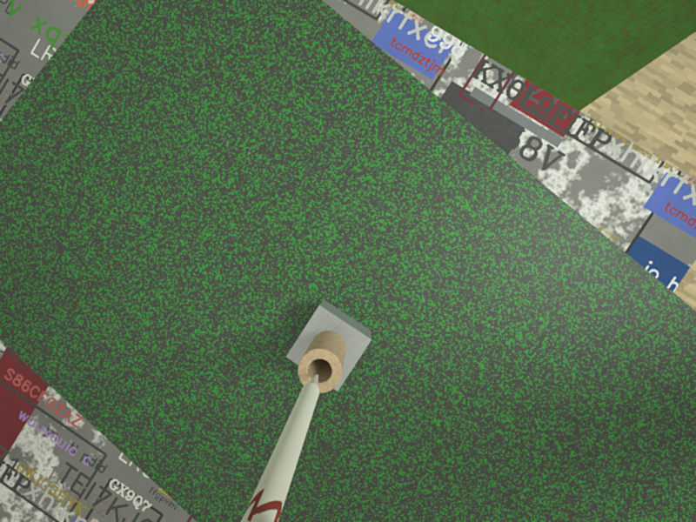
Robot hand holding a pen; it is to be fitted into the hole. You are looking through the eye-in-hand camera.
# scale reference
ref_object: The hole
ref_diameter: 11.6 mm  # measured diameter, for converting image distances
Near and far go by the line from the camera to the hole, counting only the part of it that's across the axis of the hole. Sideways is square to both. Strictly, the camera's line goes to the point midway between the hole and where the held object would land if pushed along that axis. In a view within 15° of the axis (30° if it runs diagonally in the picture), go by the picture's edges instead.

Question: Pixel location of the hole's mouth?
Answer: (319, 371)

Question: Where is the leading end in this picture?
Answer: (317, 375)

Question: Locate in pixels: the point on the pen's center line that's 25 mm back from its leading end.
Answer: (307, 400)

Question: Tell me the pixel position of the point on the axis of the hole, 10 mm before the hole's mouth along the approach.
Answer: (316, 379)

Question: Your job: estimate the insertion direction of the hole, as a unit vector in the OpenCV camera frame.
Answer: [0.05, -0.01, 1.00]

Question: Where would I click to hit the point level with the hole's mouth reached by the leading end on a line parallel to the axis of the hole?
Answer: (317, 373)

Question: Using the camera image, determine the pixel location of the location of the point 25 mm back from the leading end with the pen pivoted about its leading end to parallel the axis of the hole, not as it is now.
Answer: (307, 400)

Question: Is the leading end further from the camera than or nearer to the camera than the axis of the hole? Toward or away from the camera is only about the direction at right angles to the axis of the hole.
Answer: further

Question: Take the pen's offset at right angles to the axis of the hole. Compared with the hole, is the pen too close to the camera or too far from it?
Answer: Too far
